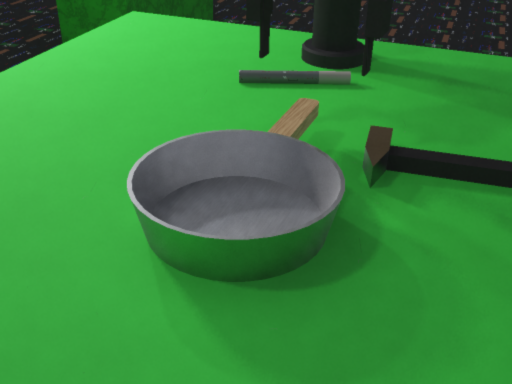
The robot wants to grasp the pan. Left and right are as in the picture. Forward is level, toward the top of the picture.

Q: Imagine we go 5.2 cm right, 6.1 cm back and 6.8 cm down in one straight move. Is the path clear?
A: No.
